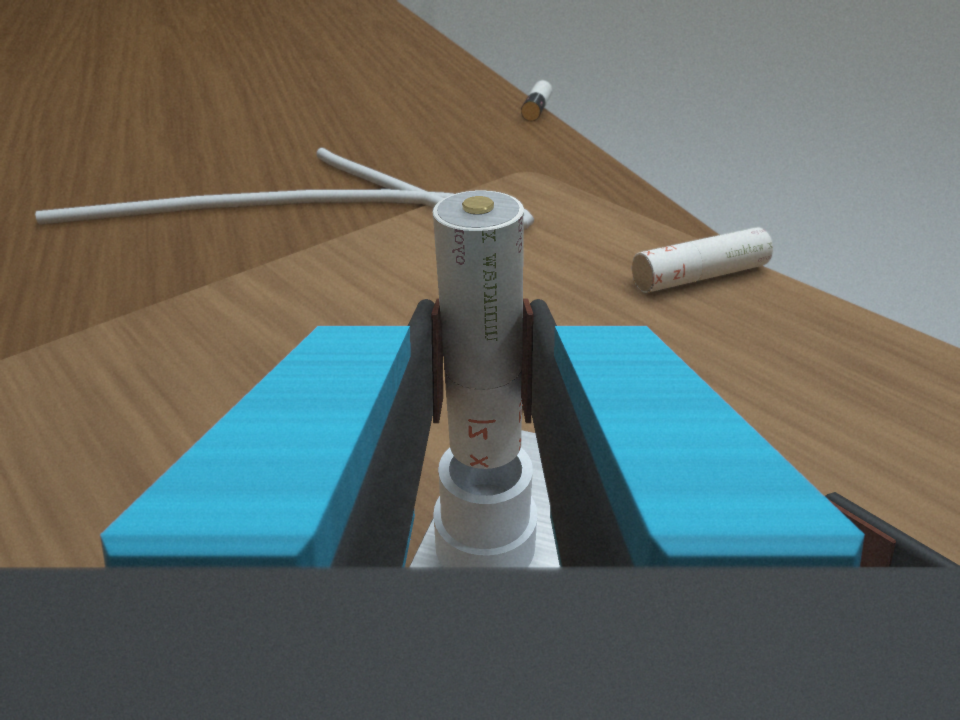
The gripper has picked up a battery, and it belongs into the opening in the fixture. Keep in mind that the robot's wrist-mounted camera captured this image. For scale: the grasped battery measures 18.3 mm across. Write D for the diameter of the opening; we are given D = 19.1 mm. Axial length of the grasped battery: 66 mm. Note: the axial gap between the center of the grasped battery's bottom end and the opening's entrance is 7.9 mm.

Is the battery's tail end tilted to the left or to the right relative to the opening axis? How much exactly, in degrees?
Left, 1°
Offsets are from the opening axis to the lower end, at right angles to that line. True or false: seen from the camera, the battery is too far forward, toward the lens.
False
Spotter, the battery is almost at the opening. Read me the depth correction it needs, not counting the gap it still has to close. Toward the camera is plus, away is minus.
+1 mm
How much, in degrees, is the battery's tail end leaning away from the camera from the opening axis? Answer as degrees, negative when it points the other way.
0
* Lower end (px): [485, 443]
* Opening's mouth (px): [485, 467]
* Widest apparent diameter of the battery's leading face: 72 px
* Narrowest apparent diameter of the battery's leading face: 50 px
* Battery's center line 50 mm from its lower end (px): [480, 273]
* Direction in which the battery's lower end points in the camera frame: [0.03, 0.80, 0.60]
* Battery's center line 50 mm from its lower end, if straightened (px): [486, 273]
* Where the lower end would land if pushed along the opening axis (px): [485, 465]
